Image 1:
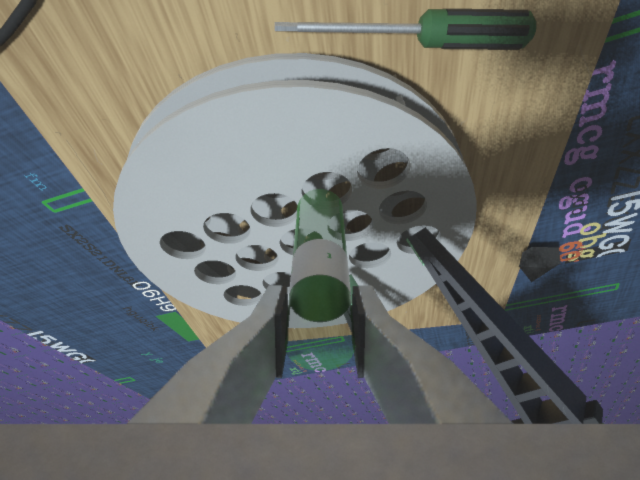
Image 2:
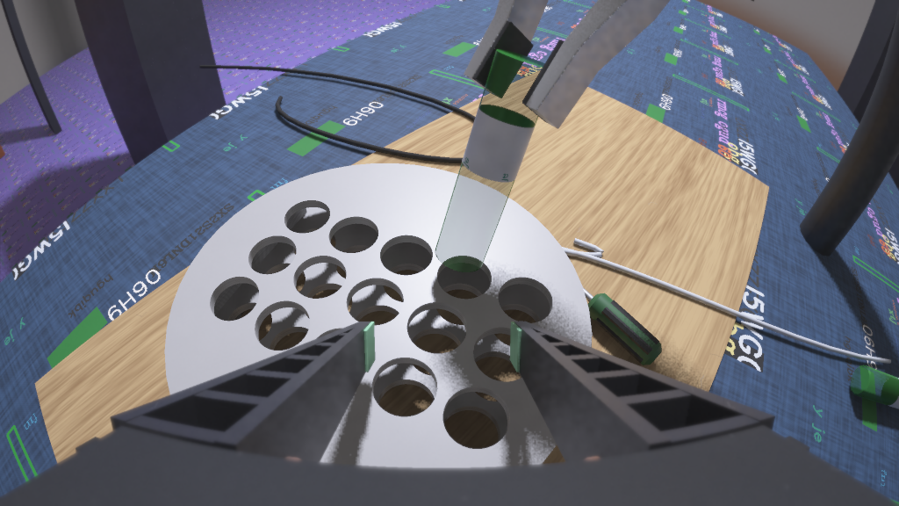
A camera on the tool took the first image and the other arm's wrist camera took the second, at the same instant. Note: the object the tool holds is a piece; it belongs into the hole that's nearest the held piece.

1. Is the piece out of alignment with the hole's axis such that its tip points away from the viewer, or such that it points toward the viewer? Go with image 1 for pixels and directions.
away

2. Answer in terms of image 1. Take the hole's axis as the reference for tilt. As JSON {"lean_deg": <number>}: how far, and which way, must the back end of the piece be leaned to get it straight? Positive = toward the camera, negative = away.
{"lean_deg": -17}

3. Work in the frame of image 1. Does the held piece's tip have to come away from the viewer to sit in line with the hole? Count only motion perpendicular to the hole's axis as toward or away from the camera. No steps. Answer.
no

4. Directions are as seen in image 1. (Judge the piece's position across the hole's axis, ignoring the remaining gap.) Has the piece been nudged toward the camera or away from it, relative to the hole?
Away from it

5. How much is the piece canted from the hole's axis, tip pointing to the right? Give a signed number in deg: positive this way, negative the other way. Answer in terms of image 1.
1

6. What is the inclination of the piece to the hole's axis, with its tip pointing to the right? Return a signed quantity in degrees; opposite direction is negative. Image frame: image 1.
1

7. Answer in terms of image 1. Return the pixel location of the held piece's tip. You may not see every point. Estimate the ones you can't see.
(319, 208)

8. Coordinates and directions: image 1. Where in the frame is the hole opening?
(326, 191)

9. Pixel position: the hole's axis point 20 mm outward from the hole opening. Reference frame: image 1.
(328, 219)

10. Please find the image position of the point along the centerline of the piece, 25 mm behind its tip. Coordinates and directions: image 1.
(319, 234)

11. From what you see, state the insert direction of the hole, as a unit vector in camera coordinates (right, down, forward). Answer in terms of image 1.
[-0.04, -0.77, 0.64]

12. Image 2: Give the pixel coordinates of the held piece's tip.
(458, 257)

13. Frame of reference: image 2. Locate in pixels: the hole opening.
(464, 276)

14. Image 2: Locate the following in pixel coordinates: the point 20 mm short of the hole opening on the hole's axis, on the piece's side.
(468, 248)

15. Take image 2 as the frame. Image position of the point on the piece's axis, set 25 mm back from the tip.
(474, 212)

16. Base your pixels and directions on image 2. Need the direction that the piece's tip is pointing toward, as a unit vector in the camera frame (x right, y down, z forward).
[-0.25, 0.79, 0.56]

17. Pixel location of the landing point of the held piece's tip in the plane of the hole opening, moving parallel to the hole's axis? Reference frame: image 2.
(456, 272)

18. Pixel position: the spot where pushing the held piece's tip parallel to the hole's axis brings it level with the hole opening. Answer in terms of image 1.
(319, 193)

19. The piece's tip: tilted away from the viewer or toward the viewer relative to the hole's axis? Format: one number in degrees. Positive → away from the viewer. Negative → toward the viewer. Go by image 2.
-14

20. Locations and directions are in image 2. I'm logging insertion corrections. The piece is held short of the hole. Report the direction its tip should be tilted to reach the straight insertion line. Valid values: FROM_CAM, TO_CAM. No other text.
FROM_CAM
